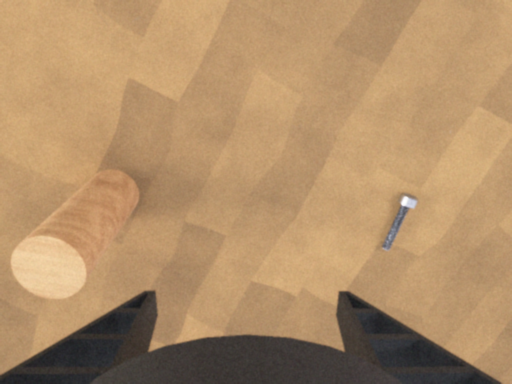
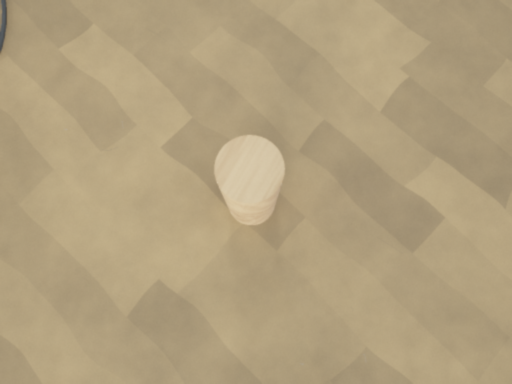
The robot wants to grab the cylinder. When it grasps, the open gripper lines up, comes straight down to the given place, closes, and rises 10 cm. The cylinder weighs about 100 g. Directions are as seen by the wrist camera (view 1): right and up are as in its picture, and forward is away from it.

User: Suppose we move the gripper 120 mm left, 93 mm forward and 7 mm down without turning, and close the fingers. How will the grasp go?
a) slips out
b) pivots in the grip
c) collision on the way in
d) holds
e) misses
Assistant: e

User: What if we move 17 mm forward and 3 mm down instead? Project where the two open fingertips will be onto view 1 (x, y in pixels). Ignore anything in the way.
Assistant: [167, 299] and [328, 299]

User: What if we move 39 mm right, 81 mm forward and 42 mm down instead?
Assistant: [265, 337] and [378, 337]

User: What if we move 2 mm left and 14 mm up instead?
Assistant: [152, 260] and [332, 261]

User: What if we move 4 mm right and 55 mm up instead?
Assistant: [168, 140] and [349, 142]
